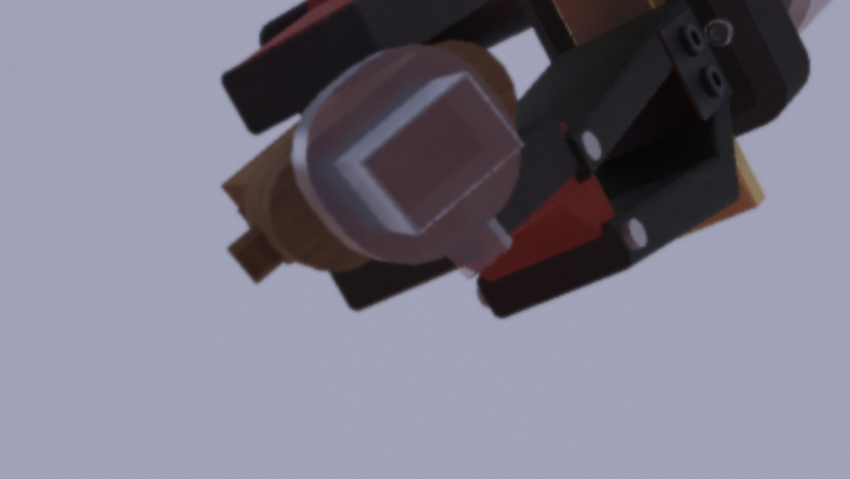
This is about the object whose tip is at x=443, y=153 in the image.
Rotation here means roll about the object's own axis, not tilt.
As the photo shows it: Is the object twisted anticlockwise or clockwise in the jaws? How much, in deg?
10° anticlockwise
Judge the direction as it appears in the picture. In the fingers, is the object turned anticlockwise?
yes
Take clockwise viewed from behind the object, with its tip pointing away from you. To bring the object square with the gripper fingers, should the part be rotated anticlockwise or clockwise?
anticlockwise
